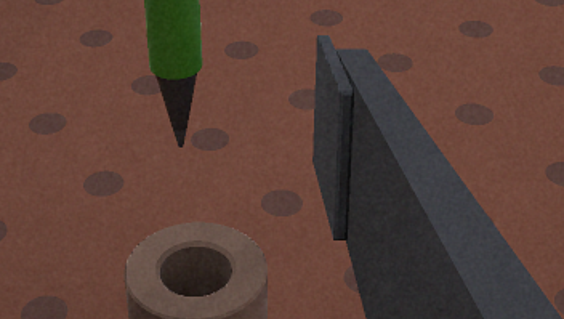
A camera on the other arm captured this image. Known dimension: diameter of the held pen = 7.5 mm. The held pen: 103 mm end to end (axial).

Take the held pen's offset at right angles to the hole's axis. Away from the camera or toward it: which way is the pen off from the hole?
away
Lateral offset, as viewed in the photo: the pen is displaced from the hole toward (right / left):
Left
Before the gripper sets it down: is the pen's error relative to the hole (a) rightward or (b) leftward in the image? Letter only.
b
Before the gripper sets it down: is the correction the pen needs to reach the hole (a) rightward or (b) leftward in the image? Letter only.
a
